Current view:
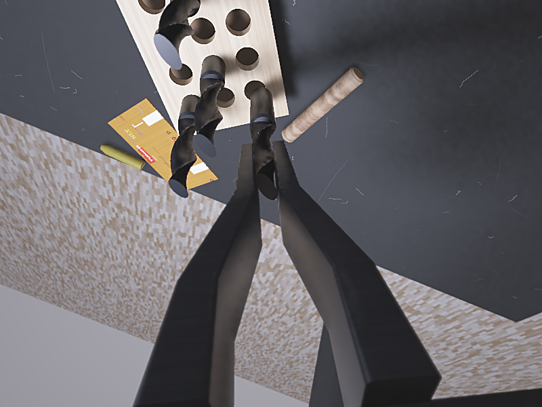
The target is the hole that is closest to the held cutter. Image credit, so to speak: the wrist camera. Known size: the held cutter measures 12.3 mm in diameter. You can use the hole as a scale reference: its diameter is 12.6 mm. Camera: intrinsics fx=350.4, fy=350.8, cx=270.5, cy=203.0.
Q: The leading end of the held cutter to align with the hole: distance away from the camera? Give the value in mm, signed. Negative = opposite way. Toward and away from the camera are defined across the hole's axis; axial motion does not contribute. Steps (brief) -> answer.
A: Leading end at [261, 97], hole at [255, 90]
Gap along the axis ≈ 2.1 mm
Pushed straight in, it lands at [261, 95]
Its miss has a component of 5.3 px away from the camera
Scale that way ≈ 1.65 px/mm
Offset = 5.3 / 1.65 = 3.2 mm
=> -3.2

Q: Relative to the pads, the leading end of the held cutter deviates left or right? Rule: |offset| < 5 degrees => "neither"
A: neither

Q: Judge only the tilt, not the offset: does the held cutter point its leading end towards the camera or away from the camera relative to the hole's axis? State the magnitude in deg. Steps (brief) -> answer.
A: If it were straight, the held cutter would be seen about 28° from end-on
It's seen about 18° from end-on
Its back end leans 28 - 18 = 10° towards the camera, so its leading end points away from the camera
=> 10 degrees away
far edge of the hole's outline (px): [256, 101]
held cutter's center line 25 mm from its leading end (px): [262, 113]
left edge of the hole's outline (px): [244, 91]
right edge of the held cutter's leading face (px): [269, 96]
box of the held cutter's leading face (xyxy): [252, 88, 269, 105]
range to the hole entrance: 20.7 cm
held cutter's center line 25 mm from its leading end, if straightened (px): [263, 121]
